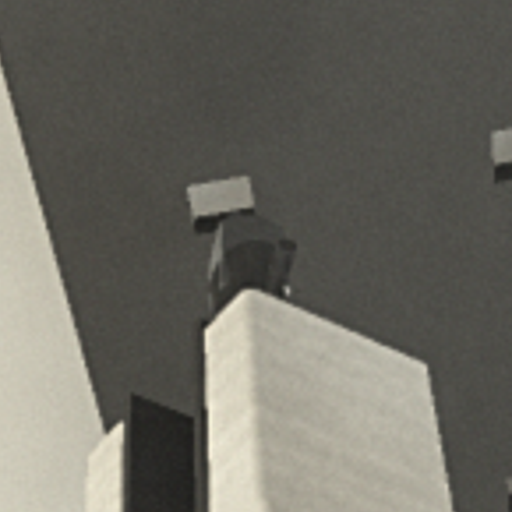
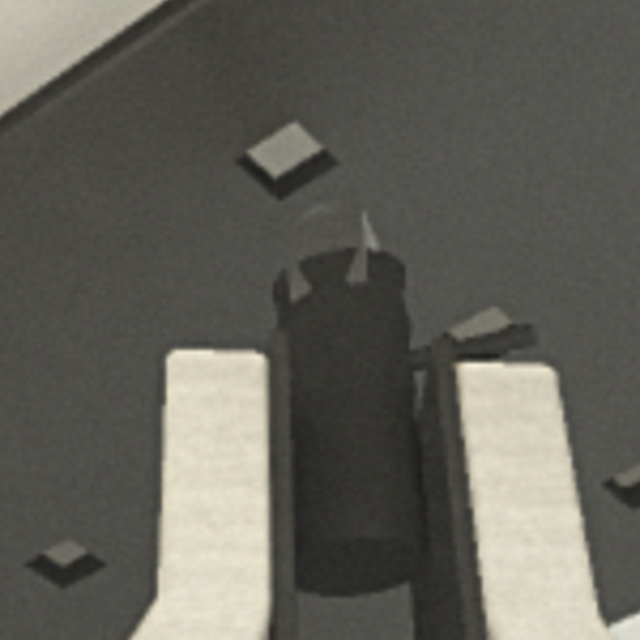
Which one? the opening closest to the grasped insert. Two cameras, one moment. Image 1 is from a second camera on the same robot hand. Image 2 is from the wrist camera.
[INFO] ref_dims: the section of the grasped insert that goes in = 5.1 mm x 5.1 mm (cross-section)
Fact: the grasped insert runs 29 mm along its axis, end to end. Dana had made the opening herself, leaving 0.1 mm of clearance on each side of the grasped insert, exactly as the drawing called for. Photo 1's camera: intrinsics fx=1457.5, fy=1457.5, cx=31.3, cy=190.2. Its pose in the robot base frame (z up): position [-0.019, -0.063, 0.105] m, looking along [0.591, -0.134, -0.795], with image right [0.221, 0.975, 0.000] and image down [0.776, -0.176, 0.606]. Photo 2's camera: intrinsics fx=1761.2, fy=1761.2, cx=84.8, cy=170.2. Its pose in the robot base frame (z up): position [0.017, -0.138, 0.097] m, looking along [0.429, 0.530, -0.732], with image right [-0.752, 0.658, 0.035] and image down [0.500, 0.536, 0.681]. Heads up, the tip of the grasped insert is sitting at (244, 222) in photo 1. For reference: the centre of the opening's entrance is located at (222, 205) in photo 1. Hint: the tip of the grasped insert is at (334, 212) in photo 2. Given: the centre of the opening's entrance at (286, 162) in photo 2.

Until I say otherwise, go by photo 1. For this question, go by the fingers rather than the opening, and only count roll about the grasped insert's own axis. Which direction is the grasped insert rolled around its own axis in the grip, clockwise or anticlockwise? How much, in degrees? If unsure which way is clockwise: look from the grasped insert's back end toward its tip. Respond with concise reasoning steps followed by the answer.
Across its tip, its midline runs from (231, 221) to (256, 224)
Square in the fingers, that would run from (233, 217) to (254, 227)
So it's rolled about 22° anticlockwise
Answer: 22 deg anticlockwise

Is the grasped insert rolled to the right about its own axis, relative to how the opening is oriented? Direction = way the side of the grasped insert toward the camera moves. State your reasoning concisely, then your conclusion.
Across its tip, its midline runs from (231, 221) to (256, 224)
Matched to the opening, that would run from (231, 224) to (257, 220)
So it's rolled about 19° to the right
Answer: Yes

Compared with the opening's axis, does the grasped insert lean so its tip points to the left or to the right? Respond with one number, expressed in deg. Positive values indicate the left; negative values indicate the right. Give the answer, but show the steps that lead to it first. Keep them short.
Tip at (244, 222)
10 mm back along its center line: (250, 311)
If it were straight, that would be at (259, 304)
The difference has a component of 10.6 px to the left
At about 13.22 px/mm, that's 10.6 / 13.22 = 0.8 mm
Its back end leans asin(0.8 / 10) = 5° that way, so its tip points to the right
Answer: -5

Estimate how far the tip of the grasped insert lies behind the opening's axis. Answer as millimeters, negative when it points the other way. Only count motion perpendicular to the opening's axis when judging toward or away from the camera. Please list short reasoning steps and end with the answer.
Photo 1: tip at (244, 222), opening at (222, 205)
Photo 2: tip at (334, 212), opening at (286, 162)
Let g be the gap along the axis, d the offset away from photo 1's camera, and s the offset to the right in photo 1
s ≈ 1.6 mm
In photo 1 it looks 1.6 mm out along the axis: 0.62 g + 0.78 d - 0.01 s = 1.6
In photo 2 it looks 2.6 mm across the axis (right is positive): -0.87 d + 0.49 s = 2.6
Solving: g = 5.2 mm, d = -2.1 mm
Answer: -2.1
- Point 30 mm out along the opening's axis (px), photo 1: (267, 472)
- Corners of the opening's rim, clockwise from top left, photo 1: (185, 187), (249, 175), (257, 224), (195, 235)
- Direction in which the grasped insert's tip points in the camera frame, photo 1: [0.06, -0.66, 0.74]
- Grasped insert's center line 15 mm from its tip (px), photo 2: (344, 379)
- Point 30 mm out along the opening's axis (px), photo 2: (348, 516)
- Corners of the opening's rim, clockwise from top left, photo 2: (233, 161), (294, 121), (340, 164), (279, 201)
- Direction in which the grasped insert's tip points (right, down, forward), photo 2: [0.06, -0.66, 0.74]
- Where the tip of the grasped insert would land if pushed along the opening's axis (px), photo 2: (323, 160)
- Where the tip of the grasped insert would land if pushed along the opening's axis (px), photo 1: (237, 184)
